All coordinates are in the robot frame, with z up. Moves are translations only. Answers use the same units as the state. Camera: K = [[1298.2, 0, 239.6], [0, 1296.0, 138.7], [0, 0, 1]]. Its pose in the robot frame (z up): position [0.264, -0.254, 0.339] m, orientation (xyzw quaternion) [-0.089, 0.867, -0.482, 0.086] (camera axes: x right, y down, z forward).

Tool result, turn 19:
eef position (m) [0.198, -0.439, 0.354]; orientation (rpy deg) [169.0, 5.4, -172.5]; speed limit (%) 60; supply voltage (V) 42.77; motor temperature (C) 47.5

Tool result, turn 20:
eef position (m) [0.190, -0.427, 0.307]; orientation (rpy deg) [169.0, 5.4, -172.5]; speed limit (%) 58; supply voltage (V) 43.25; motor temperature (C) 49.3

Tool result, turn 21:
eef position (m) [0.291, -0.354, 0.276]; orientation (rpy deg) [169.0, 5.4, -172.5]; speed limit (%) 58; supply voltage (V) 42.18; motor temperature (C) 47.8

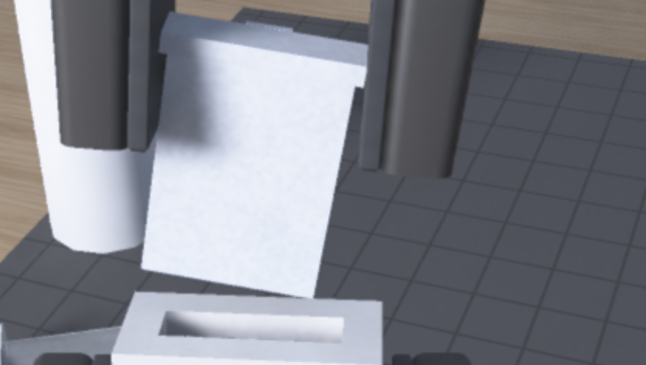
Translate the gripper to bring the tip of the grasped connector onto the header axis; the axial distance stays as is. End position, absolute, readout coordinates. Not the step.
[0.287, -0.349, 0.277]

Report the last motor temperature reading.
47.8 C

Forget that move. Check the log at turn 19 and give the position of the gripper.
[0.198, -0.439, 0.354]
